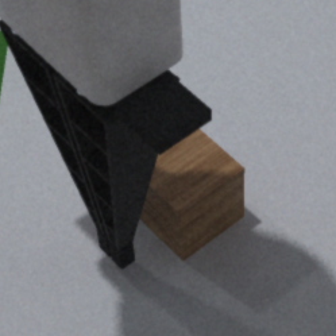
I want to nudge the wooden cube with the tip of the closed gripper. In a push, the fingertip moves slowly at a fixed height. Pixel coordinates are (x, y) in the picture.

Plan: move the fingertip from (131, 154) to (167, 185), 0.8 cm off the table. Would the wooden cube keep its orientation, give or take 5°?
Yes
